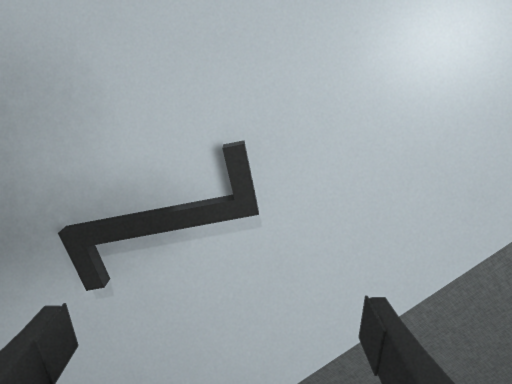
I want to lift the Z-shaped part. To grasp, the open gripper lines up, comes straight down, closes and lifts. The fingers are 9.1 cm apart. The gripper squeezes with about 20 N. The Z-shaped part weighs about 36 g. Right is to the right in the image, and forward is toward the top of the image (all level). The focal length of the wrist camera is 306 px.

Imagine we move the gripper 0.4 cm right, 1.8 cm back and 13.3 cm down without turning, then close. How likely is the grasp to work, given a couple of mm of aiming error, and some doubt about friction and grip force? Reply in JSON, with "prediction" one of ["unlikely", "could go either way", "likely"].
{"prediction": "unlikely"}
